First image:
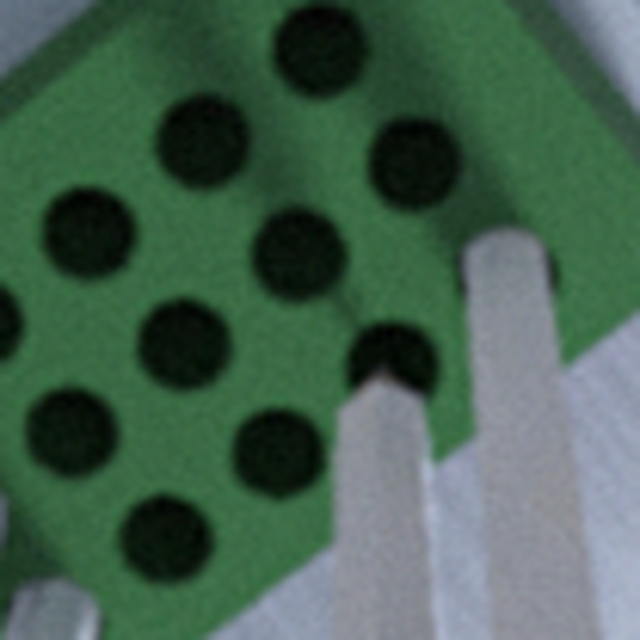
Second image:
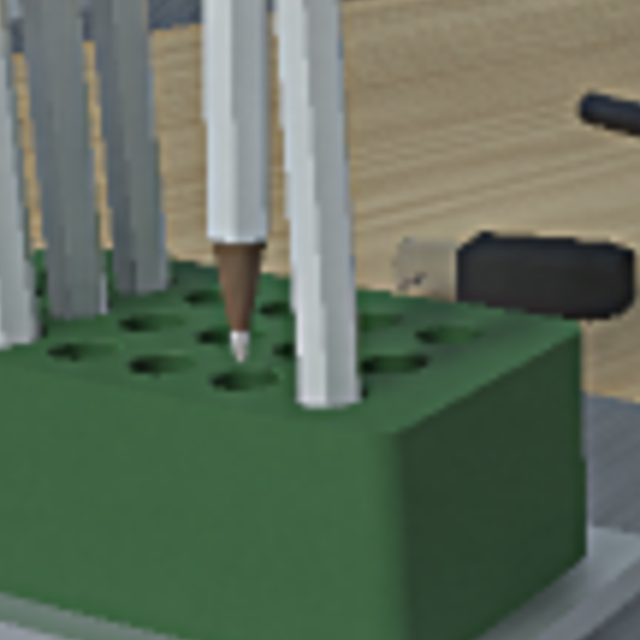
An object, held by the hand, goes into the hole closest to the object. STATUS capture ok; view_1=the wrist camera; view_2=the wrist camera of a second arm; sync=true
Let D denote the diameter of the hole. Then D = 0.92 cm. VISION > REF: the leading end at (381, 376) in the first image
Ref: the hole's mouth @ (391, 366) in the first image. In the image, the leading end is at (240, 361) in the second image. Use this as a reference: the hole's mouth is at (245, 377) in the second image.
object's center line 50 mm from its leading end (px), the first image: (385, 538)
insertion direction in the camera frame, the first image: [0.00, -0.28, 0.96]
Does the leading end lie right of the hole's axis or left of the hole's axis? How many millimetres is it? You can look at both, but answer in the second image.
left, 0.5 mm
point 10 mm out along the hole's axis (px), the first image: (391, 399)
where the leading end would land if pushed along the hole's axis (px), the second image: (241, 376)
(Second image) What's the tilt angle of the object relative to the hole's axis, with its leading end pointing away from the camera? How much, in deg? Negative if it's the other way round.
0
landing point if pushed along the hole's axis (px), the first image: (381, 370)
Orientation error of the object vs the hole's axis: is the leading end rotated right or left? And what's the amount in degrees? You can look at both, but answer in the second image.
left, 3°
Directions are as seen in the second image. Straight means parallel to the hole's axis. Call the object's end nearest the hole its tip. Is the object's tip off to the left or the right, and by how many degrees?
The left, 3°
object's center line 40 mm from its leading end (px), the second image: (237, 64)
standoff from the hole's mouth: 2.1 mm
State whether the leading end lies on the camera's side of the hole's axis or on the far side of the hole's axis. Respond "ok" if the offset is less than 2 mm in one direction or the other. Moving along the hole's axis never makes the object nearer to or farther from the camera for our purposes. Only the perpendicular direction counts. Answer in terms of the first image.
ok
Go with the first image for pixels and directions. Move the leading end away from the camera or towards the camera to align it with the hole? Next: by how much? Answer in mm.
towards, 0.4 mm
